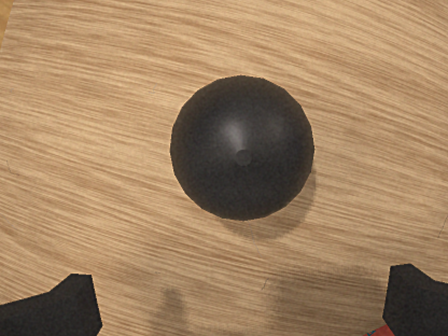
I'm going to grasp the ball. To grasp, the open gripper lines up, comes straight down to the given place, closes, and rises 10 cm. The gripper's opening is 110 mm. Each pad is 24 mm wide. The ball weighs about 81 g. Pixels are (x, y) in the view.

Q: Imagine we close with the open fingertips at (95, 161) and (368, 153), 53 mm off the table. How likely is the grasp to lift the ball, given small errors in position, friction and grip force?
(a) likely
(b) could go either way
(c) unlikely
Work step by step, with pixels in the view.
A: Way in: clear.
The fingers overlap it by 11 mm from their tips.
They meet a corner or a slope.
That's too steep for friction to hold.
Answer: c
